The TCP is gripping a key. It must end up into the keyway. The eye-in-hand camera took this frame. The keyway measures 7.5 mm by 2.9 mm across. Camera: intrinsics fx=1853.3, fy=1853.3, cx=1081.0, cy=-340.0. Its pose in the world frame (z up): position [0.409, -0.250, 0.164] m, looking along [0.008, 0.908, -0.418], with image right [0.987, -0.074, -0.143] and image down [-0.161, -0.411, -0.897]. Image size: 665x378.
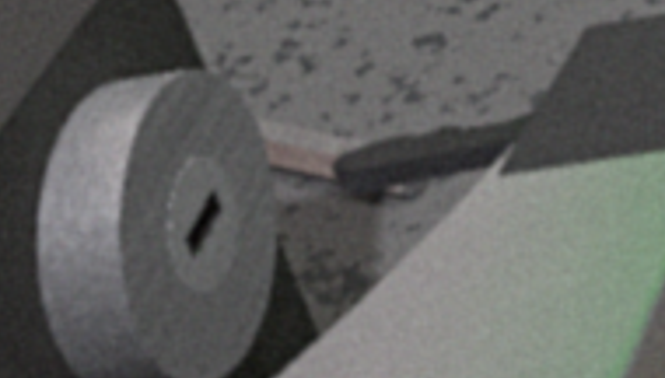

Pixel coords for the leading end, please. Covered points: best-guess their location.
(338, 171)

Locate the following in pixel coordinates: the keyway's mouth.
(203, 224)

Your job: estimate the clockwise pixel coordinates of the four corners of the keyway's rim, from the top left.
(213, 186), (223, 209), (194, 262), (183, 239)

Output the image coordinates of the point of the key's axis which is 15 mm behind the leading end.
(486, 141)

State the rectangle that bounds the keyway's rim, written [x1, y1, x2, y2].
[183, 186, 223, 262]

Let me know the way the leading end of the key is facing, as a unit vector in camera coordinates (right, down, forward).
[-0.98, 0.20, 0.04]

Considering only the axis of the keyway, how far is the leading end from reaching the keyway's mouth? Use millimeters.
13.8 mm

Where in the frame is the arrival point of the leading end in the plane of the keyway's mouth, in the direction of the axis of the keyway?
(200, 191)

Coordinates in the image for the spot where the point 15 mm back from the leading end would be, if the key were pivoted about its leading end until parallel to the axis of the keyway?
(488, 149)

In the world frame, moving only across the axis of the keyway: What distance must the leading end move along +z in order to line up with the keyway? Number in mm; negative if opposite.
-2.7

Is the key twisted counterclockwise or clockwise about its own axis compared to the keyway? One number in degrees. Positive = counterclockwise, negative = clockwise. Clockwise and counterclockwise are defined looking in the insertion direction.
-13

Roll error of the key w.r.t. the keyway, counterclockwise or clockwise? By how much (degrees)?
Clockwise, 13°

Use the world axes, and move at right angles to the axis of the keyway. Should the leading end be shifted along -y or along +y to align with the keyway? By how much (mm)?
-y, 1.6 mm

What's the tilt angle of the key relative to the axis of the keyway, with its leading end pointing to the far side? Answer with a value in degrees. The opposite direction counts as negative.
2

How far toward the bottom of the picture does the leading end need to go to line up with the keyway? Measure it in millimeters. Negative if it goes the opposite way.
3.1

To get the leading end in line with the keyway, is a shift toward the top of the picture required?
No

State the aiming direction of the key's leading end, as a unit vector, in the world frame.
[-1.00, 0.03, -0.06]

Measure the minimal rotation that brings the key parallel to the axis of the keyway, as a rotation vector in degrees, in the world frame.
[0, 3, 0]

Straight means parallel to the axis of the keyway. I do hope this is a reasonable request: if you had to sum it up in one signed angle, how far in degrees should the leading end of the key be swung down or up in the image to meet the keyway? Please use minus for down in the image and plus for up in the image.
+3°

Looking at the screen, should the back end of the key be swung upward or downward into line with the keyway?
downward

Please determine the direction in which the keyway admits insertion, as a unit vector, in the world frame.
[-1.00, 0.03, 0.00]
